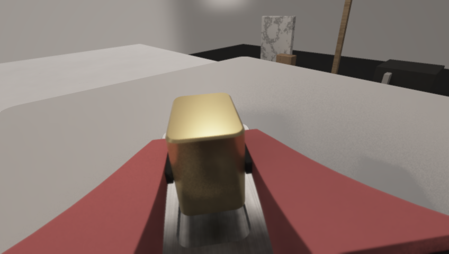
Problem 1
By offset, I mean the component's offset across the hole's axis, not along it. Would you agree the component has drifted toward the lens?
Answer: No
